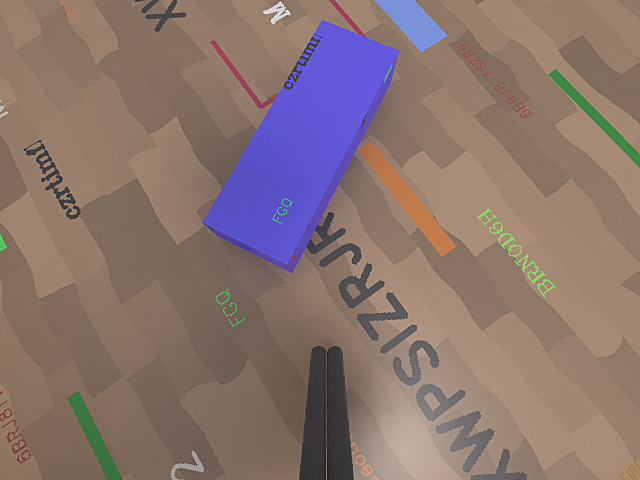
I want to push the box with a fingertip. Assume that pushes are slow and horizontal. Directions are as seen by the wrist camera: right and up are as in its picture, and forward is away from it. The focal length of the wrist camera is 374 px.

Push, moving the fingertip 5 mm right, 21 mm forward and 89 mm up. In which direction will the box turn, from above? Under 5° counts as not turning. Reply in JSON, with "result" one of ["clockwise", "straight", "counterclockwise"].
{"result": "straight"}
